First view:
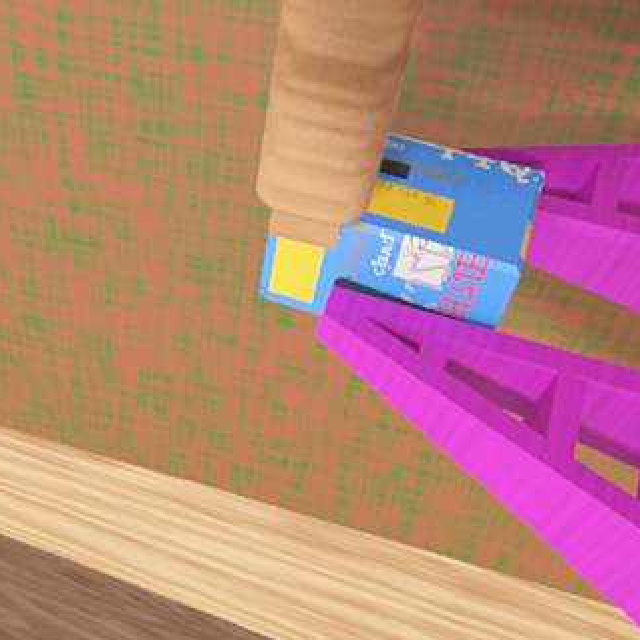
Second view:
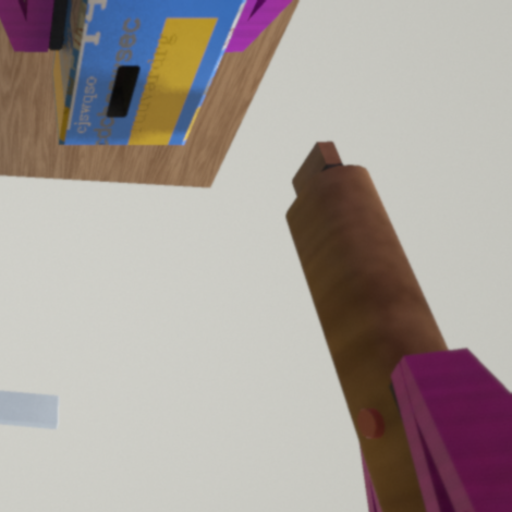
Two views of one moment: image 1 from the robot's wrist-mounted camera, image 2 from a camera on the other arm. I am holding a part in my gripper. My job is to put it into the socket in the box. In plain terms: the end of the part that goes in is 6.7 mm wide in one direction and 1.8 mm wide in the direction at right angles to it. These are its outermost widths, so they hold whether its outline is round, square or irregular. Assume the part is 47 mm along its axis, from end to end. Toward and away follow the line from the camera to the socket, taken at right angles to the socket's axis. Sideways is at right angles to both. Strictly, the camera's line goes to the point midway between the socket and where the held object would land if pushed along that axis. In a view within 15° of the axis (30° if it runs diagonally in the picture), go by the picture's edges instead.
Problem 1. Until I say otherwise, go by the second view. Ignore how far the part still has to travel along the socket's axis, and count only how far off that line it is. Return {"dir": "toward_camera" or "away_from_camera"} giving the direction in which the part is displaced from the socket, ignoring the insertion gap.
{"dir": "away_from_camera"}
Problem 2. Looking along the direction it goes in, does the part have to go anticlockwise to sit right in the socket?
No
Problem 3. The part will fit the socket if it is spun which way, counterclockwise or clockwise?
clockwise
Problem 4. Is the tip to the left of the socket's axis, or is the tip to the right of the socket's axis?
right
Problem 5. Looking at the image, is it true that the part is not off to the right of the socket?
No
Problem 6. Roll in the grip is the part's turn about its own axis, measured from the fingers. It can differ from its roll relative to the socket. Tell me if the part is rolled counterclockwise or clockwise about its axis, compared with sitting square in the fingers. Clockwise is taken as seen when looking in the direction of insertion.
clockwise
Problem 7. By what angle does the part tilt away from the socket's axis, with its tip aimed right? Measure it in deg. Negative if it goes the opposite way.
1
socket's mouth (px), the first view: (377, 164)
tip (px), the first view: (303, 237)
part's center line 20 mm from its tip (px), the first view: (340, 58)
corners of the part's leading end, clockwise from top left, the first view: (272, 222), (339, 239), (335, 251), (268, 234)
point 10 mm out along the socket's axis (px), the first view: (396, 92)
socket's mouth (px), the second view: (122, 92)
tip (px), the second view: (310, 161)
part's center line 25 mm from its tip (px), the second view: (385, 355)
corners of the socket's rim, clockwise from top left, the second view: (118, 65), (141, 65), (126, 117), (105, 117)
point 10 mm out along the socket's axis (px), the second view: (133, 153)
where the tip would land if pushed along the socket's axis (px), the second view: (292, 115)
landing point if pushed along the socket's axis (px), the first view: (292, 290)
